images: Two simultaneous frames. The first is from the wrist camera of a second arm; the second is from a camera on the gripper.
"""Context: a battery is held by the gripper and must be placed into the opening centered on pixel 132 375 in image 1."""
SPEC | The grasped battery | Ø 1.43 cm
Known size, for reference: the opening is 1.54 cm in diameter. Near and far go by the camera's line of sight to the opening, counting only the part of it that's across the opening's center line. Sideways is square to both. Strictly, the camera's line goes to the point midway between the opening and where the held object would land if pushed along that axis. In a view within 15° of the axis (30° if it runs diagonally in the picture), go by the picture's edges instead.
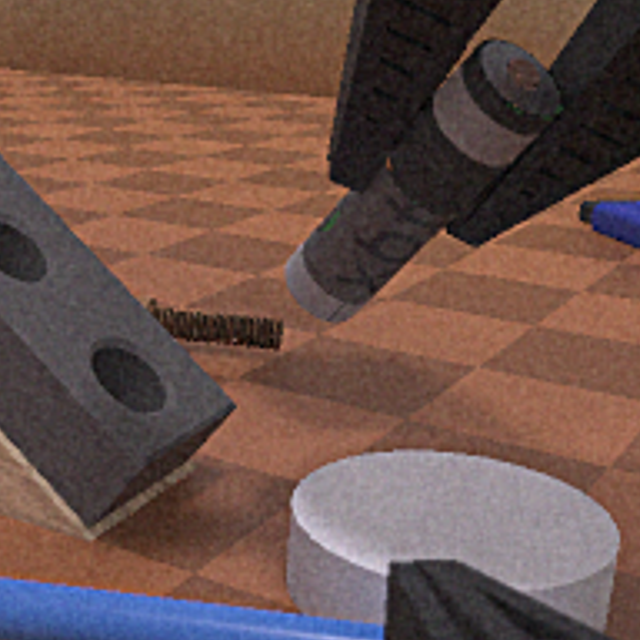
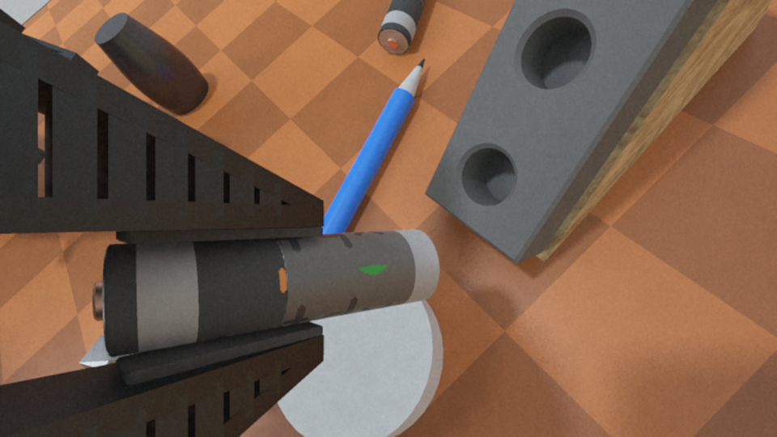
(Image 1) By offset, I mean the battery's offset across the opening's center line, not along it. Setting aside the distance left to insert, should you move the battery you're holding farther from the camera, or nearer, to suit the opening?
Nearer

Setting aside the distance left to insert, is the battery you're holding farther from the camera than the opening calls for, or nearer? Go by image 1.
Farther

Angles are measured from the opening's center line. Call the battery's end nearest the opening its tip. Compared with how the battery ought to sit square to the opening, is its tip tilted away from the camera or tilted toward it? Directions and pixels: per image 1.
Away from the camera

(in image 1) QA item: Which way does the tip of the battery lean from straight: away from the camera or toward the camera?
The tip leans 15° away from the camera.
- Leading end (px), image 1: (320, 287)
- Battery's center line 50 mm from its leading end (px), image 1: (520, 77)
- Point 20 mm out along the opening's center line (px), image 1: (195, 297)
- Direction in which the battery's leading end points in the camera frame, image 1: [-0.41, 0.48, 0.77]
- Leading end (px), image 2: (417, 264)
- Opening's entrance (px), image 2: (484, 177)
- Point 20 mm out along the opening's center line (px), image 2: (441, 180)
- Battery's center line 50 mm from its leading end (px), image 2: (107, 300)
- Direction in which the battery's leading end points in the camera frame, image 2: [0.84, -0.02, 0.55]
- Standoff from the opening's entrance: 32 mm
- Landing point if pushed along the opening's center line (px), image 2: (493, 240)
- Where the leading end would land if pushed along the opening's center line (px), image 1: (211, 409)
